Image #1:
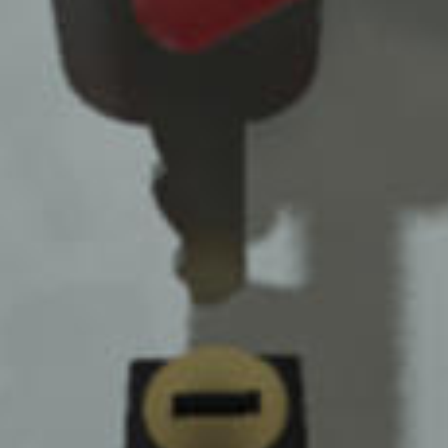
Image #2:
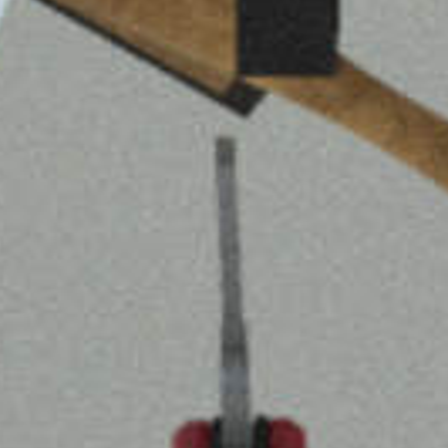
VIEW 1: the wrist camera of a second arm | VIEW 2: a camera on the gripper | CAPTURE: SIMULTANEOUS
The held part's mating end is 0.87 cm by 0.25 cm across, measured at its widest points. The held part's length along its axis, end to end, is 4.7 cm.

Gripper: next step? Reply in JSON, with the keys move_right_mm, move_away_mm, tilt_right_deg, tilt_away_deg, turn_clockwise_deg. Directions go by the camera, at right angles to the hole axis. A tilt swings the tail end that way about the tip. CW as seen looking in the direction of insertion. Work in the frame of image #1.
{"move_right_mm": 1.0, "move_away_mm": -7.5, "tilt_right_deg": 1, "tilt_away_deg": 2, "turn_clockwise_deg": 0}
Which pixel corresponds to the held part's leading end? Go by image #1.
x=204, y=296
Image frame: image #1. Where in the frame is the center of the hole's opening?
x=215, y=404
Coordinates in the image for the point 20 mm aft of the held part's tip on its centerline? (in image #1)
x=197, y=160
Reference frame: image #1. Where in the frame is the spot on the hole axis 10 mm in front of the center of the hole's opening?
x=215, y=344
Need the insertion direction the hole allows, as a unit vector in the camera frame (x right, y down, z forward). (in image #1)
[-0.04, 0.74, 0.67]
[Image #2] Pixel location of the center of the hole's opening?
x=284, y=73
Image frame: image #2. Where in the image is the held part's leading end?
x=224, y=137
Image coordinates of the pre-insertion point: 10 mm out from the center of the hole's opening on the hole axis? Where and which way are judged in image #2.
x=283, y=151
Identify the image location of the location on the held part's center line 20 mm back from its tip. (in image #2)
x=232, y=288
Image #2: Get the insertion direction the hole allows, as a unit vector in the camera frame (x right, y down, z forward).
[0.00, -0.99, -0.11]
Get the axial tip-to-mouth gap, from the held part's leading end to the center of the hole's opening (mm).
8
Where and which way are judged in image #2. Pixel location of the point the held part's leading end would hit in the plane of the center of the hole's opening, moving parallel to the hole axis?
x=224, y=73
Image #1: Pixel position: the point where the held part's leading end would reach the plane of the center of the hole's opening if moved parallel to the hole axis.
x=205, y=346
